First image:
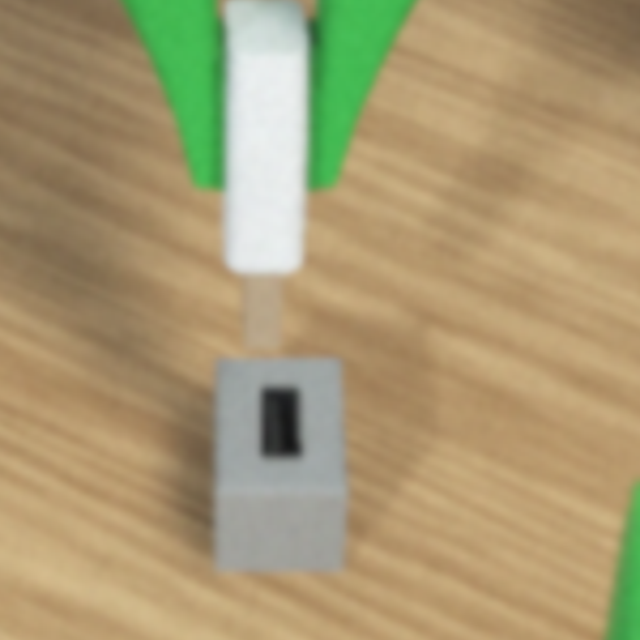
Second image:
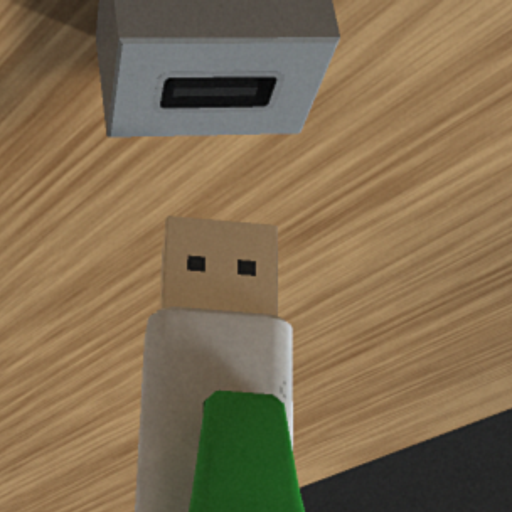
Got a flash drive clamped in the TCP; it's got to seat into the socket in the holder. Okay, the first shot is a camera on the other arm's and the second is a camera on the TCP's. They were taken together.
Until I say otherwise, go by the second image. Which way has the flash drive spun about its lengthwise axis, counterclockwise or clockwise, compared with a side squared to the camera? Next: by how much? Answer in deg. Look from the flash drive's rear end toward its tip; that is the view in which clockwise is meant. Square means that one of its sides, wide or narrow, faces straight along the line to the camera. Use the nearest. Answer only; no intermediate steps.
clockwise, 8°
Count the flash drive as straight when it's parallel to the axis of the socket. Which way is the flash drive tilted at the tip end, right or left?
Right
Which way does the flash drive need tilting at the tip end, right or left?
Left
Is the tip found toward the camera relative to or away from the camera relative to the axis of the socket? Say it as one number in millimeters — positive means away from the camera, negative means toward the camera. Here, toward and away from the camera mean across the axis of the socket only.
2.4
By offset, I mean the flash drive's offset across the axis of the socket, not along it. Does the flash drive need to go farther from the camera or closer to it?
Closer to the camera, by 2.4 mm.
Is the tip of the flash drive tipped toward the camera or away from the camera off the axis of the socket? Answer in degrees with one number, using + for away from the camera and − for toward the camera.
2
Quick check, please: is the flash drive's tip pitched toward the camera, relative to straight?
No
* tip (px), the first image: [260, 323]
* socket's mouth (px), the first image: [280, 422]
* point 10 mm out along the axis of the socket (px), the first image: [282, 366]
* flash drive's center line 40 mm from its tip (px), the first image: [265, 36]
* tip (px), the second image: [219, 230]
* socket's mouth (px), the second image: [217, 92]
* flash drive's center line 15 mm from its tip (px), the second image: [216, 355]
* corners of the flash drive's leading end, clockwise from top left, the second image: [166, 214], [278, 223], [269, 245], [162, 236]
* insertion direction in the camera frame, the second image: [-0.10, -0.93, 0.36]
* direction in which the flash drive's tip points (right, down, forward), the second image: [0.05, -0.93, 0.37]
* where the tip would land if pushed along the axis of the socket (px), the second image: [200, 109]
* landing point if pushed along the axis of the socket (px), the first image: [257, 414]
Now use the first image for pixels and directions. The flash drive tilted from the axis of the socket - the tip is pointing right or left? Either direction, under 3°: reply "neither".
neither
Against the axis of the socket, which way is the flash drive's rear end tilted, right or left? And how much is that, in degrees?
0°
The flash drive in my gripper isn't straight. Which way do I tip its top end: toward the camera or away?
Toward the camera.
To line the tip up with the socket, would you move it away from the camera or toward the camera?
toward
